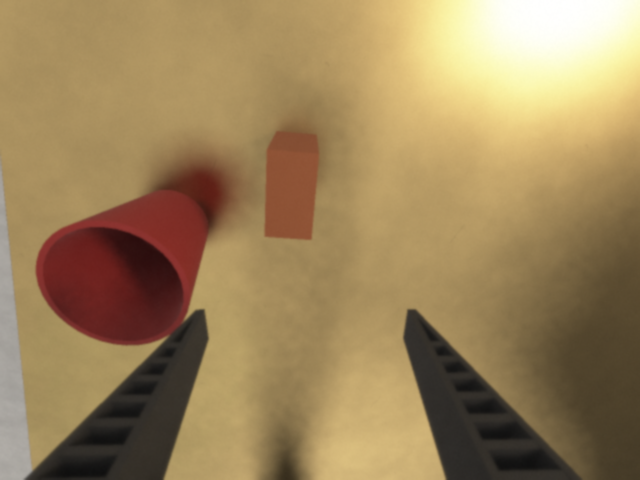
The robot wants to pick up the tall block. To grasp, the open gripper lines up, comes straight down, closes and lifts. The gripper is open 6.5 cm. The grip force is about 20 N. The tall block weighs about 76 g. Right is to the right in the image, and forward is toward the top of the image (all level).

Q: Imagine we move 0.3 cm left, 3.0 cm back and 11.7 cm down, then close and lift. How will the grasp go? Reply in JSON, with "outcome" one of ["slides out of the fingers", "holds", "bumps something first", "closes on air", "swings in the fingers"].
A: {"outcome": "closes on air"}
